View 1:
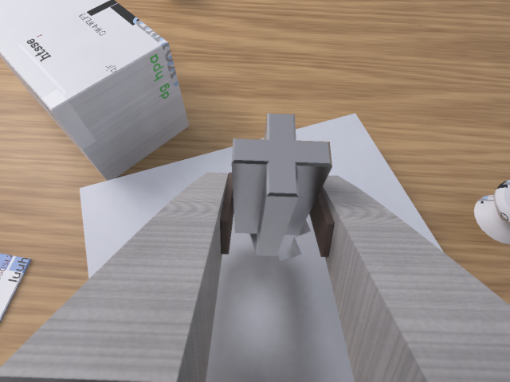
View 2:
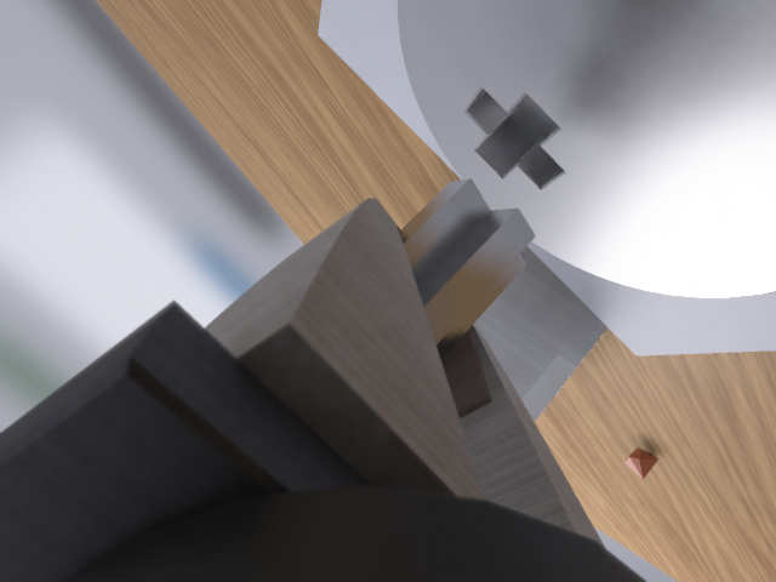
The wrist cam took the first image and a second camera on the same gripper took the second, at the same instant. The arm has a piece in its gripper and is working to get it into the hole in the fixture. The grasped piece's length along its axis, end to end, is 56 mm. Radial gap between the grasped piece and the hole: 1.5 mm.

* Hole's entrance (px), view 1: (279, 229)
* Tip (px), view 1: (266, 225)
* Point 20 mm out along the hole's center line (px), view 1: (284, 213)
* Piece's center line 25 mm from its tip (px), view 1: (271, 200)
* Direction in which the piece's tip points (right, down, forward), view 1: [-0.02, 0.45, 0.89]
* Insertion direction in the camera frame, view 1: [0.00, 0.46, 0.89]
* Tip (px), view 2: (489, 222)
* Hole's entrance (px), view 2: (512, 140)
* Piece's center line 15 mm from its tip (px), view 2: (449, 264)
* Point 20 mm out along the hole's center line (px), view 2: (463, 189)
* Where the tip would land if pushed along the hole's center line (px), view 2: (547, 161)
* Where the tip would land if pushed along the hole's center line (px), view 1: (263, 243)

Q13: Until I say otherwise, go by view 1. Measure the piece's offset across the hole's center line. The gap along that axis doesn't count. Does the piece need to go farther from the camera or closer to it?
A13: Farther from the camera, by 9 mm.

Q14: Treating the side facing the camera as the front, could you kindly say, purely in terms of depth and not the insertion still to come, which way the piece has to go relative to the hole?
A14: Toward the back

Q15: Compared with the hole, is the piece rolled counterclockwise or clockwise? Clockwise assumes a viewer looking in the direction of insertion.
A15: Clockwise

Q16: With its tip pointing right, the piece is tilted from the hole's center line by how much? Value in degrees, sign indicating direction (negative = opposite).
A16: -1

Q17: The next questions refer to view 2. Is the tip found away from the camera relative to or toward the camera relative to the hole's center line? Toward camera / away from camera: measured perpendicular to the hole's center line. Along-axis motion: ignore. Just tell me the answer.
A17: Toward

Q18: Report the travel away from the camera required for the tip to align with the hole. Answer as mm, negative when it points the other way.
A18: 3

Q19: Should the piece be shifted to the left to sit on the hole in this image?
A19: Yes
